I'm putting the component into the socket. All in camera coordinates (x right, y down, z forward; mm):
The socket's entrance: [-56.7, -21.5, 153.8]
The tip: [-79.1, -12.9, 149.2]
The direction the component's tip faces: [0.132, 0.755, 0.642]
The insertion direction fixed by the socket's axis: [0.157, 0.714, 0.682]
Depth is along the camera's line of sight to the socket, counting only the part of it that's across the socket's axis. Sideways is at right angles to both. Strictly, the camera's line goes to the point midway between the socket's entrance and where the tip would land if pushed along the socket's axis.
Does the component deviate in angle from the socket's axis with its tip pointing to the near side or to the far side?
near side
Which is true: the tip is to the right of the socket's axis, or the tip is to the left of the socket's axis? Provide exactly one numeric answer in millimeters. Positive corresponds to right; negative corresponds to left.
-24.0
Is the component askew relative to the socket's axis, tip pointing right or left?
left
